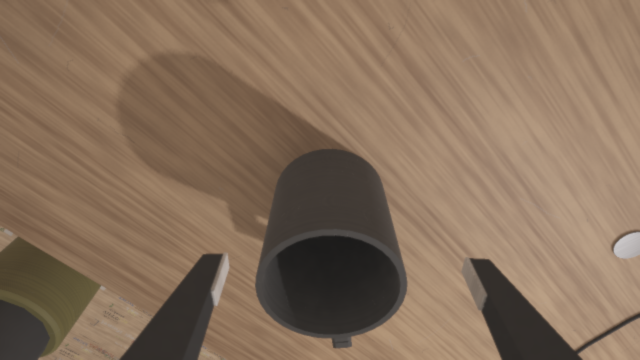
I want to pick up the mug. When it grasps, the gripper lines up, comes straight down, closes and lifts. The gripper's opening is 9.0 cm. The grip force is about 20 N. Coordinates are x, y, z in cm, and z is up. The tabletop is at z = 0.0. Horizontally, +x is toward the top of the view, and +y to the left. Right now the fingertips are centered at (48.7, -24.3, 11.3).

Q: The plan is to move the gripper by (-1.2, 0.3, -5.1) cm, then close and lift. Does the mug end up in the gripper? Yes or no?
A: No
